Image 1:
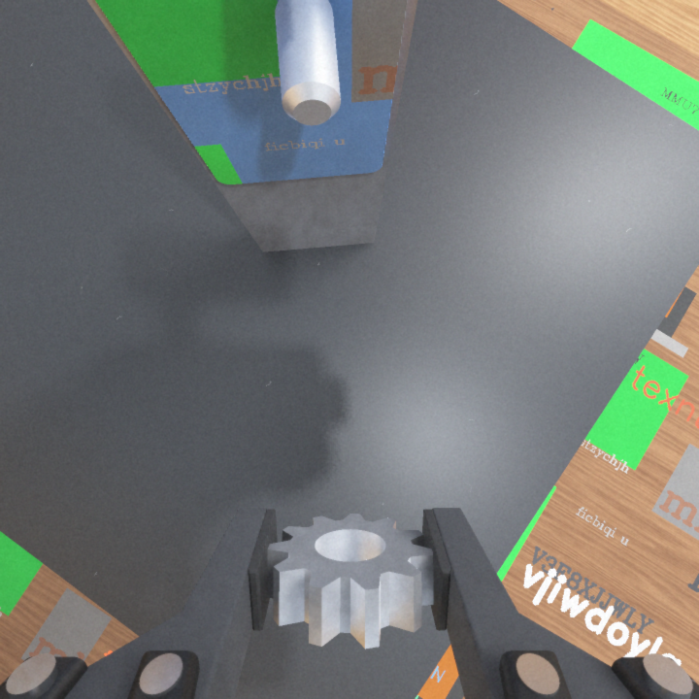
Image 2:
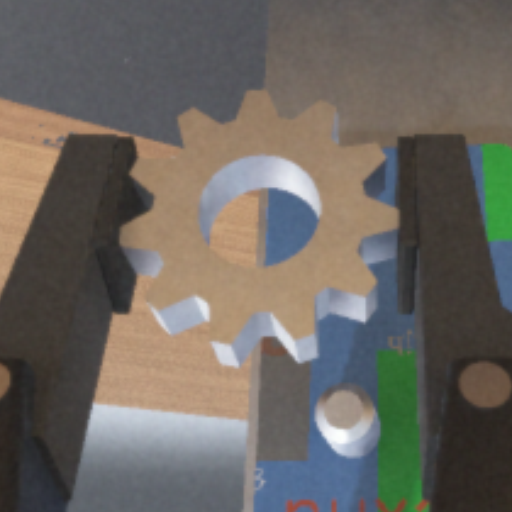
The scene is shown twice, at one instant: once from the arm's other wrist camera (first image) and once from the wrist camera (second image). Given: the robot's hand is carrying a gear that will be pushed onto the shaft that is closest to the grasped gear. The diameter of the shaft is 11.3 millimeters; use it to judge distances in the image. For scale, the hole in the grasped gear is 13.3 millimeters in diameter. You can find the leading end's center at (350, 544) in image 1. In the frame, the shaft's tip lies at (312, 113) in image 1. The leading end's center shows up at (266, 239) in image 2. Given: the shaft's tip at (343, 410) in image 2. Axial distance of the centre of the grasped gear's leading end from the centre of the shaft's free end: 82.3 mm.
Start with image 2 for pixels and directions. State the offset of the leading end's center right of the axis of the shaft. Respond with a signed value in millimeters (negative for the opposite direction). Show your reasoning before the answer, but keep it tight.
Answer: Leading end at (266, 239), shaft at (343, 410)
Gap along the axis ≈ 82.3 mm
Pushed straight on, it lands at (342, 392)
Its miss has a component of 1.2 px left
Scale that way ≈ 5.23 px/mm
Offset = 1.2 / 5.23 = 0.2 mm
Final answer: -0.2
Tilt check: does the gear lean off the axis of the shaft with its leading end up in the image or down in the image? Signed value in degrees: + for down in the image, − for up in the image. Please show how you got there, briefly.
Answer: Leading end at (266, 239)
10 mm back along its center line: (258, 203)
If it were straight, that would be at (249, 206)
The difference has a component of 2.2 px up in the image
At about 8.64 px/mm, that's 2.2 / 8.64 = 0.3 mm
Its back end leans asin(0.3 / 10) = 2° that way, so its leading end points down in the image
Final answer: +2
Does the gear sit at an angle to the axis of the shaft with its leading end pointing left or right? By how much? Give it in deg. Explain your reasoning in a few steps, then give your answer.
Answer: Leading end at (266, 239)
10 mm back along its center line: (258, 203)
If it were straight, that would be at (249, 206)
The difference has a component of 8.0 px right
At about 9.23 px/mm, that's 8.0 / 9.23 = 0.9 mm
Its back end leans asin(0.9 / 10) = 5° that way, so its leading end points left
Final answer: Left, 5 degrees
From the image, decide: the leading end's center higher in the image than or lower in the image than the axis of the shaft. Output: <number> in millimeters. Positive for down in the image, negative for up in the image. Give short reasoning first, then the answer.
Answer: Leading end at (266, 239), shaft at (343, 410)
Gap along the axis ≈ 82.3 mm
Pushed straight on, it lands at (342, 392)
Its miss has a component of 18.0 px up in the image
Scale that way ≈ 5.32 px/mm
Offset = 18.0 / 5.32 = 3.4 mm
Final answer: -3.4
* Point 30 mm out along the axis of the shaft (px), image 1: (325, 265)
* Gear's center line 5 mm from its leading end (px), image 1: (350, 571)
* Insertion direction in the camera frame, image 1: [-0.09, -0.99, 0.07]
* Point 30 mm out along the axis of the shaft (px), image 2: (323, 373)
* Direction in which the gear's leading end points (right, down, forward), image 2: [0.00, 0.46, 0.89]
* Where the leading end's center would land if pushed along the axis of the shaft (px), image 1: (315, 124)
